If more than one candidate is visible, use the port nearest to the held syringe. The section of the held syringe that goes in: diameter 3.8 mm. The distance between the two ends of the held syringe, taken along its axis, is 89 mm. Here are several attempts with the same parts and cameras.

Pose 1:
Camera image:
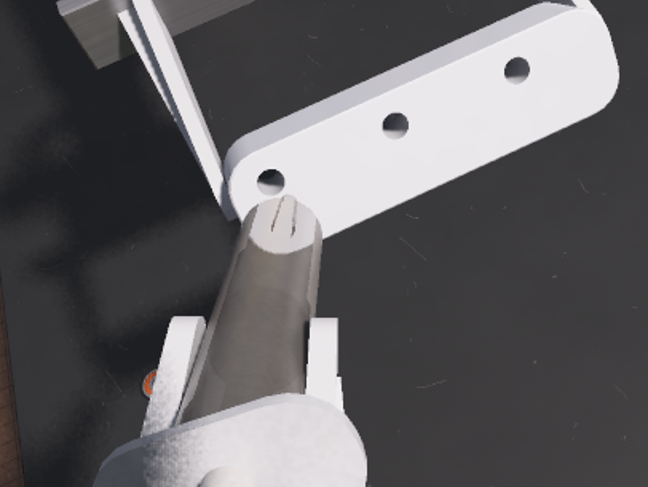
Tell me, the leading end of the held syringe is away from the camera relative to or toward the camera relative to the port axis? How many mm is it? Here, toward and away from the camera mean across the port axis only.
toward, 4 mm

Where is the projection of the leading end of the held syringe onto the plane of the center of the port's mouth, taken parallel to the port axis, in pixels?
(271, 163)

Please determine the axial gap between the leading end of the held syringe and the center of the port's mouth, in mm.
26 mm

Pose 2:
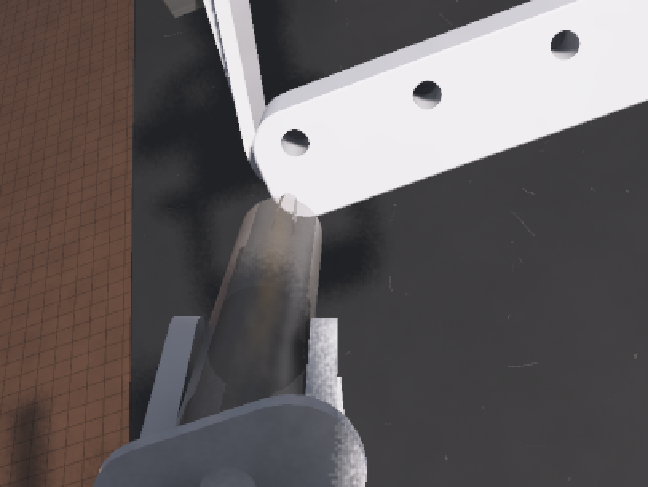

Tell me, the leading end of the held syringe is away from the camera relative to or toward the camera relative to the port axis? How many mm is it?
away, 3 mm

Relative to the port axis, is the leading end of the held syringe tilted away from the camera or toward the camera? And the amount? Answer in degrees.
0.0°

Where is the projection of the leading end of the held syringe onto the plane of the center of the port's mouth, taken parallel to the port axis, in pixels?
(298, 156)

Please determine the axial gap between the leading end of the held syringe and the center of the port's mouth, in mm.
26 mm

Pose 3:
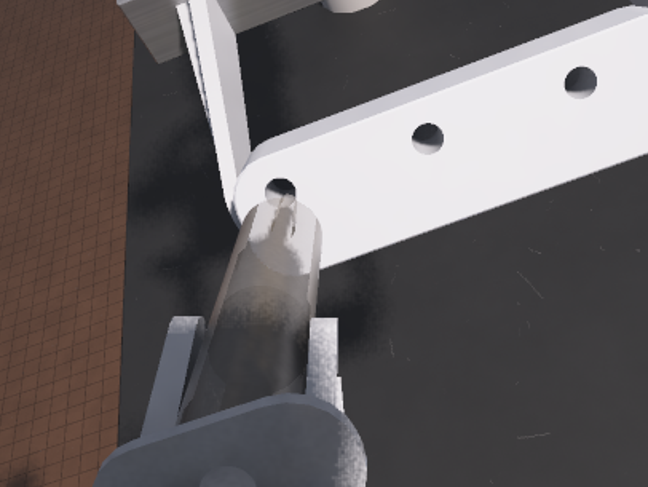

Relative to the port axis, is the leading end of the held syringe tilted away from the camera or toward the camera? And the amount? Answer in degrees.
toward, 3.8°

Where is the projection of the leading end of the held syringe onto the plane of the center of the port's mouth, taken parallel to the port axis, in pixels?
(290, 194)

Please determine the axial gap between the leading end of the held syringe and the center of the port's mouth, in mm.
5 mm

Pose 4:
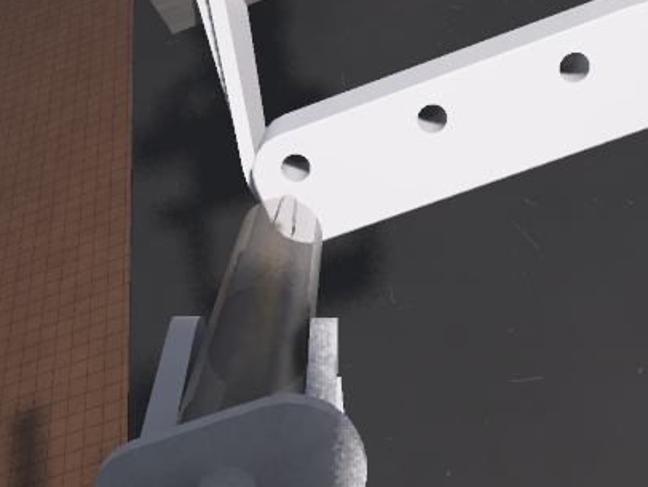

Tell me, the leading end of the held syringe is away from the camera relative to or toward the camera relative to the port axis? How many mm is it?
0 mm

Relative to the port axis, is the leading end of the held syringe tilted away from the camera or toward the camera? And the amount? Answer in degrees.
0.0°

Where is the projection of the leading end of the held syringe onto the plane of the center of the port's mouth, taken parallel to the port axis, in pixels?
(295, 167)

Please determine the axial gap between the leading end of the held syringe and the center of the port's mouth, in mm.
19 mm

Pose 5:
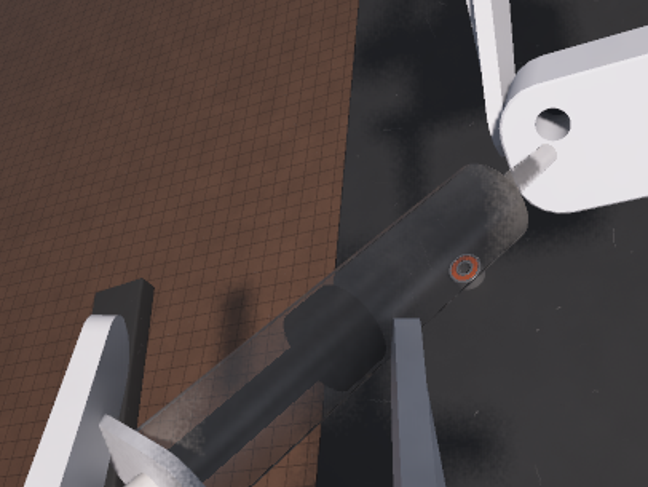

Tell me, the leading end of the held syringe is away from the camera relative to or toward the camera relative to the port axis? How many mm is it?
away, 1 mm

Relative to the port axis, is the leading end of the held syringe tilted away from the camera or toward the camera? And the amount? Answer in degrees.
toward, 15.1°

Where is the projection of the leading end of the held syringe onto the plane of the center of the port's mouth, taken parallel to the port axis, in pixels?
(552, 127)

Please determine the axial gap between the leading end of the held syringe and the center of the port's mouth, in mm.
10 mm

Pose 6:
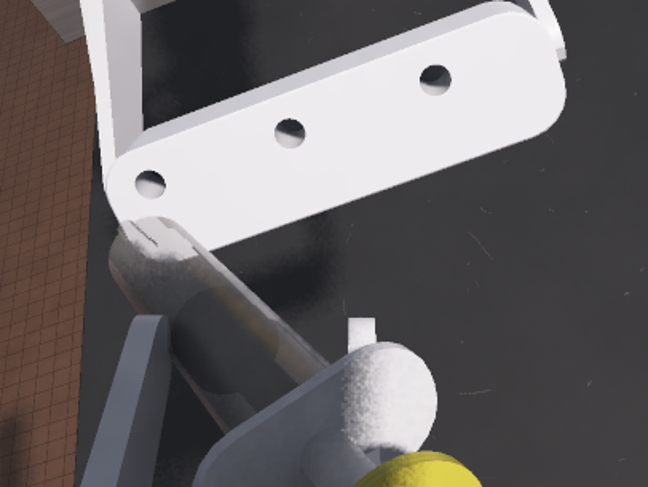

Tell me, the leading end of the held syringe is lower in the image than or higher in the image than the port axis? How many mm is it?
lower, 2 mm

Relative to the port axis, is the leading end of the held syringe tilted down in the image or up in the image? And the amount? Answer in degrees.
down, 2.7°

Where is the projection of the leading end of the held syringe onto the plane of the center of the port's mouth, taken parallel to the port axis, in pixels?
(150, 193)

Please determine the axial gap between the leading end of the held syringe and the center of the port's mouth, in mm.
17 mm

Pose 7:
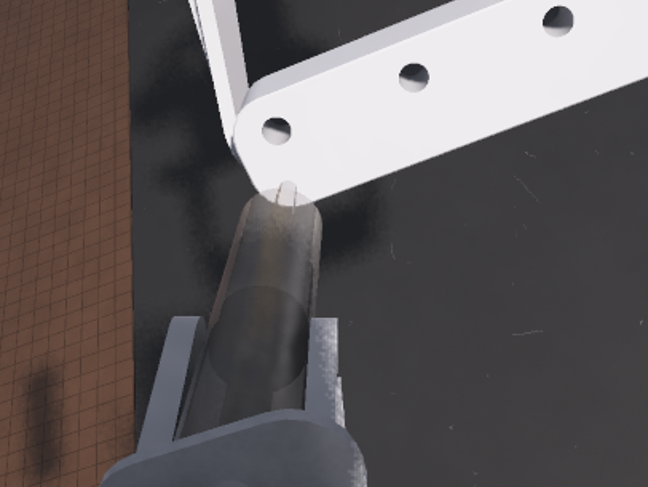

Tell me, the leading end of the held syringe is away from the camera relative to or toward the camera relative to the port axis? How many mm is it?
away, 3 mm

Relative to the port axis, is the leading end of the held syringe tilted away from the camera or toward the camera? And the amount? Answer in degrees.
0.0°

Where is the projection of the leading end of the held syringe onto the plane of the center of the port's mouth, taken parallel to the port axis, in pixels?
(295, 149)

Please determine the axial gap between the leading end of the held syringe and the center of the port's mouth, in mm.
19 mm

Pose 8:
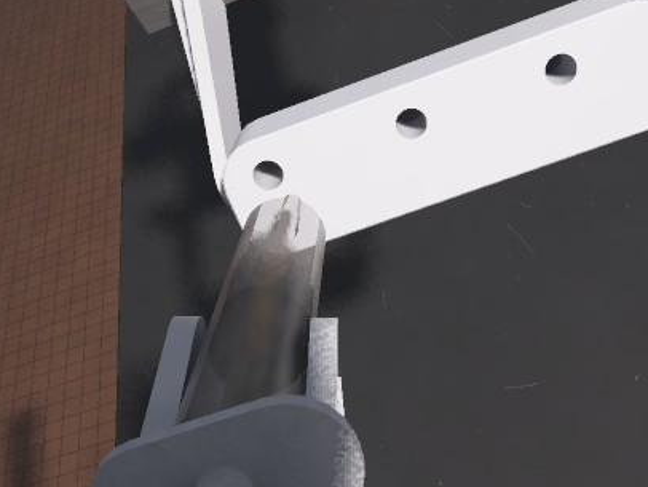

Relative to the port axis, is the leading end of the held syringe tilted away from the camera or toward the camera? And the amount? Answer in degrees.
toward, 0.3°

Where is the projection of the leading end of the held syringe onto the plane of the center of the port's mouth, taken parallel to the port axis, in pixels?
(296, 181)

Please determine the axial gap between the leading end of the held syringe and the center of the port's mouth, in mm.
11 mm
